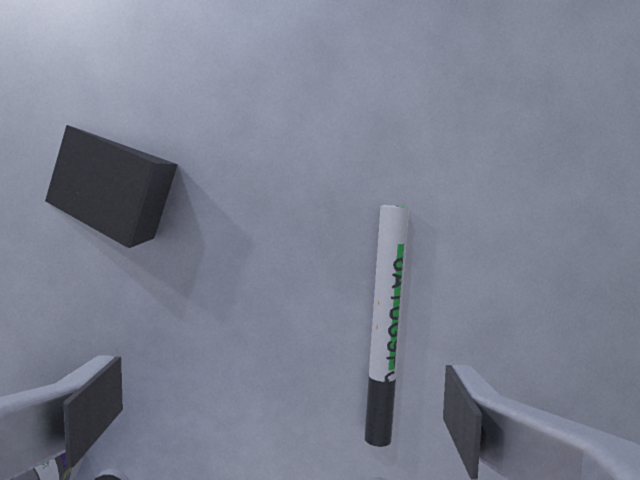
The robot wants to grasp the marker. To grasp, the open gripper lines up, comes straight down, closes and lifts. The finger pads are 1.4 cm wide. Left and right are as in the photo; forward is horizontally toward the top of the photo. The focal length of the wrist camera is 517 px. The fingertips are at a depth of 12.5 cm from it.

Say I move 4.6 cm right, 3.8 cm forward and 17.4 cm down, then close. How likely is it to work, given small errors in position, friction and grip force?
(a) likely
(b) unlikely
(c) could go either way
c

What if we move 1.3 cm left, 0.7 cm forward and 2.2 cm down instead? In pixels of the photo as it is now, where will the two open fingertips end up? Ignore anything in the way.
(104, 328) and (379, 335)

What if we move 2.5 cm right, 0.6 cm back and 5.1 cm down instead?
(253, 339) and (483, 345)

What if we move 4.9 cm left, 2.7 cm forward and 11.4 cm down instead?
(112, 223) and (283, 226)
